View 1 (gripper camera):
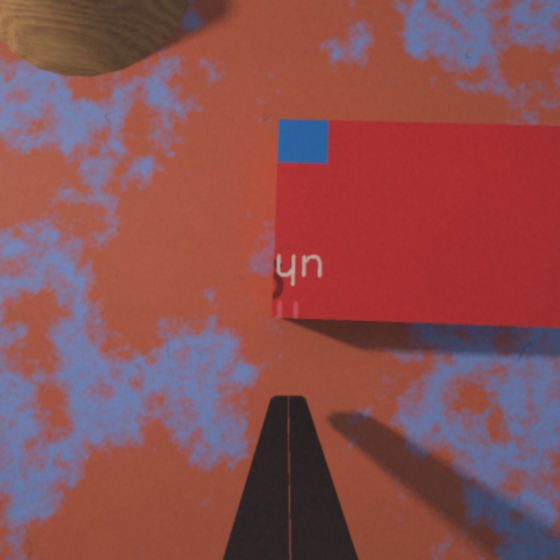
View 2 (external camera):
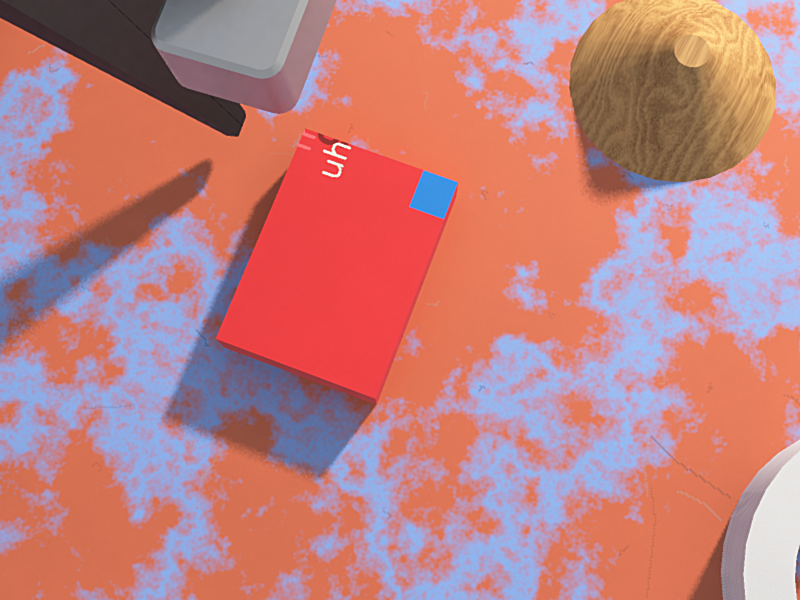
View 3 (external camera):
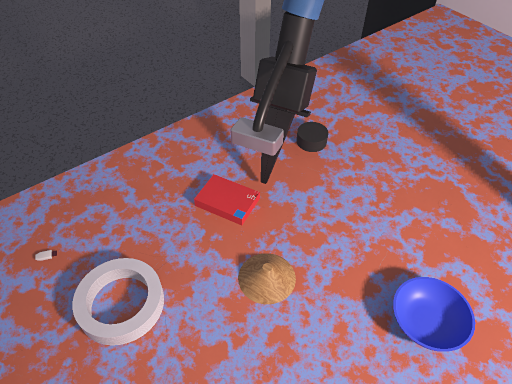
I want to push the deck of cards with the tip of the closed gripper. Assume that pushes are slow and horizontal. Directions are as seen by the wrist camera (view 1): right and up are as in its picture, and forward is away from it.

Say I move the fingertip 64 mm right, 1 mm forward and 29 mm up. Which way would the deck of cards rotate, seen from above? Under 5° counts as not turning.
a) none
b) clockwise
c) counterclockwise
c

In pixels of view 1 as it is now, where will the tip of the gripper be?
(501, 300)

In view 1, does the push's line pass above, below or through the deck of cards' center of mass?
Below it

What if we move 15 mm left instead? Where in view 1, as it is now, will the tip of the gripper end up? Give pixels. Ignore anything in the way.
(237, 400)

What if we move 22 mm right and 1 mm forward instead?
(362, 399)
